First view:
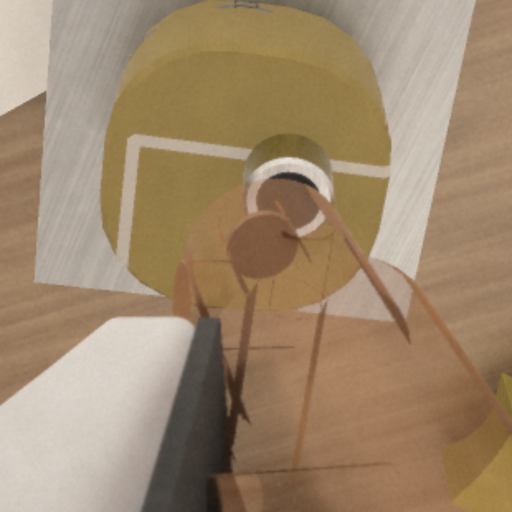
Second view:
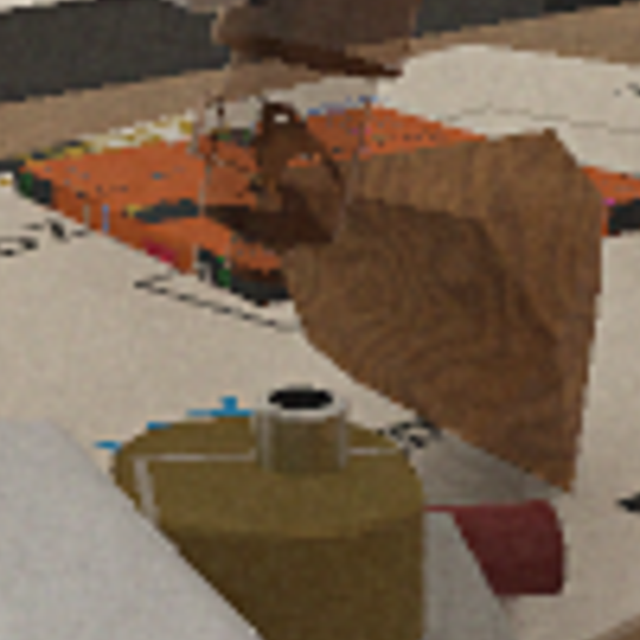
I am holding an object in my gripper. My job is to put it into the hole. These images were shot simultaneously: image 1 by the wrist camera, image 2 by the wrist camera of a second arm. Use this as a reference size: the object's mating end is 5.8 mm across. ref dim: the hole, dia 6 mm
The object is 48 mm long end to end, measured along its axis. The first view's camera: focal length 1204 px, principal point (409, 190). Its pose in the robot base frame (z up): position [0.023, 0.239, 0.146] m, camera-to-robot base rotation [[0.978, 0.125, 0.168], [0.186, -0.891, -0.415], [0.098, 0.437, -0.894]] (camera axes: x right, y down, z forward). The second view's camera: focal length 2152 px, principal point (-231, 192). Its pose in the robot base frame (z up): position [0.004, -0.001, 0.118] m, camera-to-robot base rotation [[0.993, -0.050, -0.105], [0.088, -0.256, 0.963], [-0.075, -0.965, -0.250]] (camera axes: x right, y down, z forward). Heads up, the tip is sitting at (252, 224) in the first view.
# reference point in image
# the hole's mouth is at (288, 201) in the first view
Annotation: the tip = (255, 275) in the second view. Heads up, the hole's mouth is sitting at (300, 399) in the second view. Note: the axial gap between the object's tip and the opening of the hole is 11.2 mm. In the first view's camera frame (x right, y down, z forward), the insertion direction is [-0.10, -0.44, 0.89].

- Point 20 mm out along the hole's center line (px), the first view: (290, 316)
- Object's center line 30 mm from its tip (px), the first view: (361, 444)
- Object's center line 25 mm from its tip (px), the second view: (316, 10)
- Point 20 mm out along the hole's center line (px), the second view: (297, 189)
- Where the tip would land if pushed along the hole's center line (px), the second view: (257, 389)
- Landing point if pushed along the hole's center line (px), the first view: (254, 167)
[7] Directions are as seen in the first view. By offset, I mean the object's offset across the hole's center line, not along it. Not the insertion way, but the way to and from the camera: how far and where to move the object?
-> 3.4 mm farther from the camera
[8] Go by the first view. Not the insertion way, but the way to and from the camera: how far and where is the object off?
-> 3.4 mm too close to the camera
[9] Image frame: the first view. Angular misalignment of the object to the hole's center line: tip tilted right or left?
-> Left
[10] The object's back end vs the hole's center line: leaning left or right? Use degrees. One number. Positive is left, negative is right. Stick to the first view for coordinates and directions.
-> -14
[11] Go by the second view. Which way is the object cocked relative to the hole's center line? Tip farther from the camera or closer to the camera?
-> Closer
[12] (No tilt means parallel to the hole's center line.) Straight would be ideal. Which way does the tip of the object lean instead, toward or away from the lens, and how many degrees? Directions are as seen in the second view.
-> Toward the lens, 4°
